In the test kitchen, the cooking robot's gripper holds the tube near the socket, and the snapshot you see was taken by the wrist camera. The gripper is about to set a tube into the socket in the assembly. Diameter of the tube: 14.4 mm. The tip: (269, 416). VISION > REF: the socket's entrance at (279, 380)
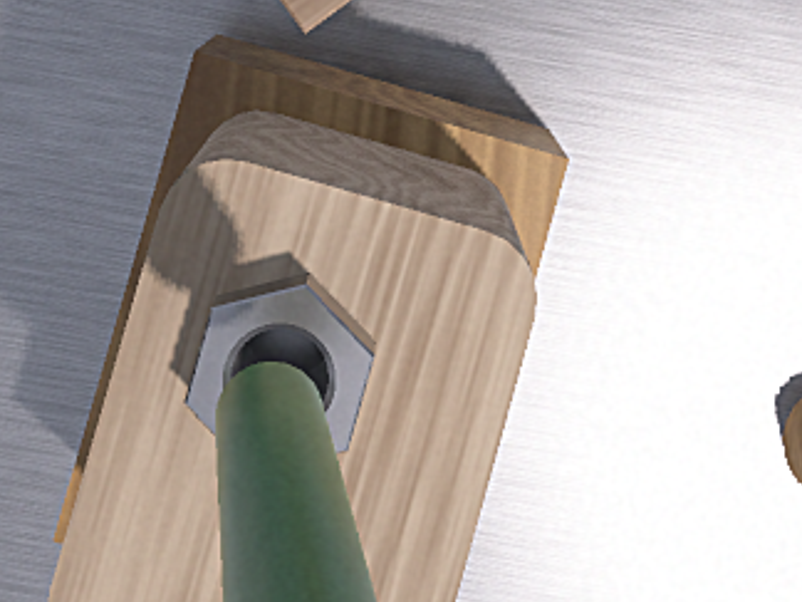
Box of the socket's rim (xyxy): [230, 330, 328, 430]
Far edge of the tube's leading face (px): (256, 471)
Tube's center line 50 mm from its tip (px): (294, 573)
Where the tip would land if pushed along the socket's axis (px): (283, 359)
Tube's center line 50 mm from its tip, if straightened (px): (228, 586)
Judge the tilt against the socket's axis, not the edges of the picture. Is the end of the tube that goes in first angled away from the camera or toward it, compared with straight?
away
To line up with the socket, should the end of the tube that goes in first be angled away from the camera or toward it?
toward
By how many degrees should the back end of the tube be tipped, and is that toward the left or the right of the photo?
7°, toward the left.
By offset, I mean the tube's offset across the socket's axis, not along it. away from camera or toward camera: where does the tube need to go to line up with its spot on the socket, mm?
away from camera, 3.1 mm
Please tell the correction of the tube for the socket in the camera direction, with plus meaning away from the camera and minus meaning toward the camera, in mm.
+3.1 mm
